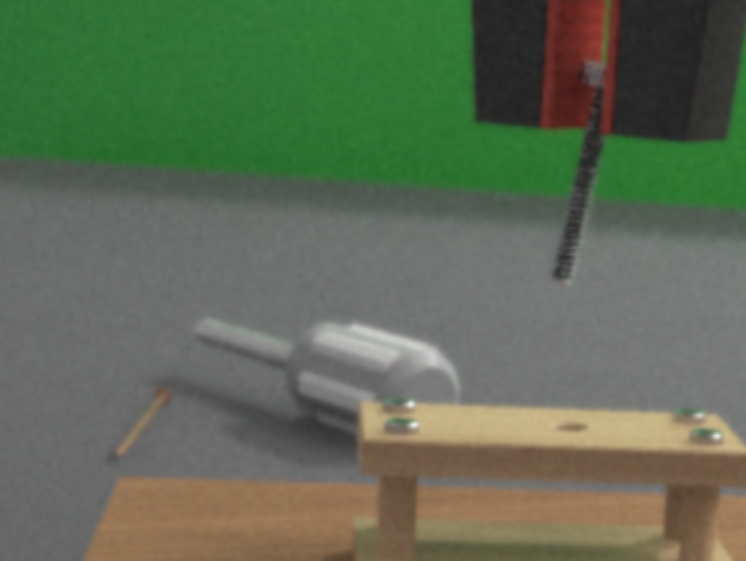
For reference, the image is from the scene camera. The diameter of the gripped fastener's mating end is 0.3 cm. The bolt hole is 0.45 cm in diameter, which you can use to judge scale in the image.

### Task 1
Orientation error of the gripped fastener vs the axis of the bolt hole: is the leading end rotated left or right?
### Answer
left

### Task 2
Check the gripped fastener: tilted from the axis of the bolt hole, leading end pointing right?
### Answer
no

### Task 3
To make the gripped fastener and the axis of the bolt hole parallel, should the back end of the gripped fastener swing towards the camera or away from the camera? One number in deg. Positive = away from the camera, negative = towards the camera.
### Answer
5.8

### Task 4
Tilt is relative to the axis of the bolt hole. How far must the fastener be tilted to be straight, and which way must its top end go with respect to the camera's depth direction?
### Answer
5.8 degrees, top end away from the camera

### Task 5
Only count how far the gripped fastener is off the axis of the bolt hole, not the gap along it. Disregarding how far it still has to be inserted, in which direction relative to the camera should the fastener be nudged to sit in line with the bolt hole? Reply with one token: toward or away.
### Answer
away

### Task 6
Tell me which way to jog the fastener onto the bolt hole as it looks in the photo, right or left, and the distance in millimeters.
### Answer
Right, 2 millimeters

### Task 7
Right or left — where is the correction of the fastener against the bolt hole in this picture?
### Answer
Right
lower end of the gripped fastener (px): (560, 280)
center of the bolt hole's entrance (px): (568, 426)
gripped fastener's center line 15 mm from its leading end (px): (588, 163)
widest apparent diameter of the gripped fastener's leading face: 23 px
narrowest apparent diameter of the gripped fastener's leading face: 6 px
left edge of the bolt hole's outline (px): (552, 425)
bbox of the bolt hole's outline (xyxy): [552, 422, 584, 429]
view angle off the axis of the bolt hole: 77.4 degrees
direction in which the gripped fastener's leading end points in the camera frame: [-0.22, 0.92, 0.32]
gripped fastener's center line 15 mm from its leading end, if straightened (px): (568, 159)
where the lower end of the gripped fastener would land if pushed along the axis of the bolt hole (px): (549, 466)
